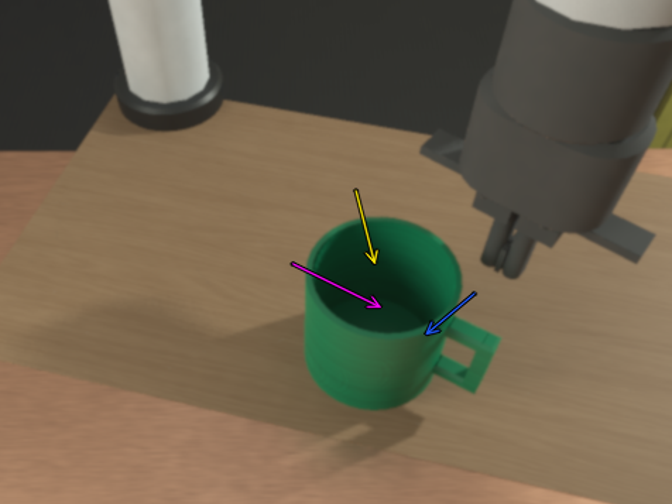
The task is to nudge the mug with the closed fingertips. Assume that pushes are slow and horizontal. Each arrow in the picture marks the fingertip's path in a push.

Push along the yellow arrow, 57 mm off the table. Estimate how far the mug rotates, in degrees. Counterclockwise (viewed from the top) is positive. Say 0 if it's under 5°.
0
